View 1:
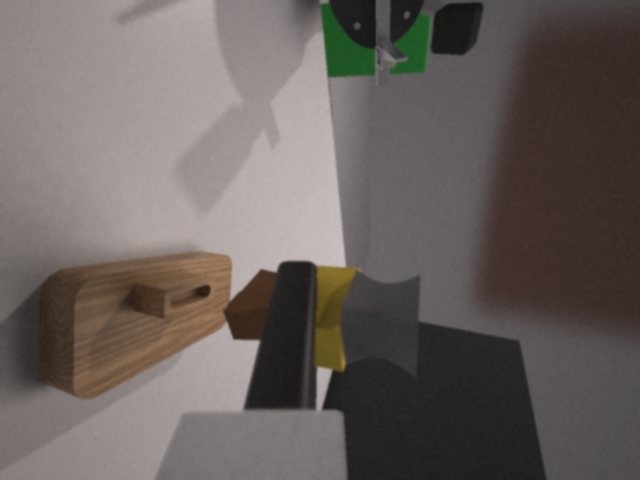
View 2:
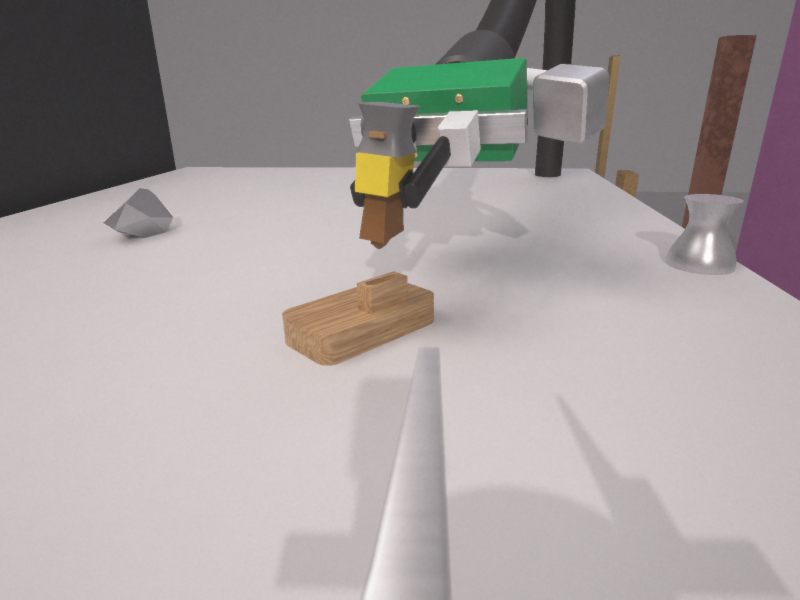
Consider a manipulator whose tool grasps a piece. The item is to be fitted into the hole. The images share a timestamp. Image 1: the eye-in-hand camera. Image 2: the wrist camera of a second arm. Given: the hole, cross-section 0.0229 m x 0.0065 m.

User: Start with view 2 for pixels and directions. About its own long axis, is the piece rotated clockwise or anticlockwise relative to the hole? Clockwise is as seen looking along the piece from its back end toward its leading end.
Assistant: Anticlockwise
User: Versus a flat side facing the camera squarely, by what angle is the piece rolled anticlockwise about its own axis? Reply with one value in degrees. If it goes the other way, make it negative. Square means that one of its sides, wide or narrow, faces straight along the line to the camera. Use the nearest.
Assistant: -23
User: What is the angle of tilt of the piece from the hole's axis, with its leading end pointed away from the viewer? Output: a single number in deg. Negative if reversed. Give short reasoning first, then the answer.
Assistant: If it were straight, the piece would be seen about 74° from end-on
It's seen about 72° from end-on
Its back end leans 74 - 72 = 2° toward the viewer, so its leading end points away from the viewer
So: 2
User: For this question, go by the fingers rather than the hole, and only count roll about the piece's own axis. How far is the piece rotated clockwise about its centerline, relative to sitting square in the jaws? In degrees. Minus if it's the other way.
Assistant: 0
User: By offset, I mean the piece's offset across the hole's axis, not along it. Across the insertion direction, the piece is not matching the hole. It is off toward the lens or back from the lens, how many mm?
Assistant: Toward the lens, 2.0 mm.
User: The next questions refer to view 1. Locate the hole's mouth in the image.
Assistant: (192, 295)
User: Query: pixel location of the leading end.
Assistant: (233, 299)
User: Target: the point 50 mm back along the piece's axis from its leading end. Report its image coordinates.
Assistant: (354, 315)
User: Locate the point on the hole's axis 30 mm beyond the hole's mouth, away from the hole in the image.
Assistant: (255, 309)
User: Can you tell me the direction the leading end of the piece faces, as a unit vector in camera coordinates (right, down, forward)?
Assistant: [-0.94, -0.04, 0.33]
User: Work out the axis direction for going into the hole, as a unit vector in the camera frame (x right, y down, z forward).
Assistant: [-0.95, -0.12, 0.29]
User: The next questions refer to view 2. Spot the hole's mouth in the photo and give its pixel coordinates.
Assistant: (382, 279)
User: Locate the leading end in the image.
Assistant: (381, 246)
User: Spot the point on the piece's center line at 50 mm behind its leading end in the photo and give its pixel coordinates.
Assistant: (387, 150)
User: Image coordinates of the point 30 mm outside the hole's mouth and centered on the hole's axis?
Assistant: (381, 226)
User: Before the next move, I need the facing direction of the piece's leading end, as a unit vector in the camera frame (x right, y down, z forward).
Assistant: [-0.07, 0.91, 0.41]
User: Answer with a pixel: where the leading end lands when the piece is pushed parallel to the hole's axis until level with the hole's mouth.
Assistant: (382, 280)
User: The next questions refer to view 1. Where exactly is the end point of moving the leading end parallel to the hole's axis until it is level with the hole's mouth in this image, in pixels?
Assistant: (195, 291)
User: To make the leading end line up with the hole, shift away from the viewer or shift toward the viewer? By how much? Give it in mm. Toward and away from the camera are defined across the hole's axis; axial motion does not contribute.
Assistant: Toward, 0.8 mm
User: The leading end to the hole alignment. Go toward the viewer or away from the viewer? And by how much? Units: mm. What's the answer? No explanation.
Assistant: Toward, 0.8 mm
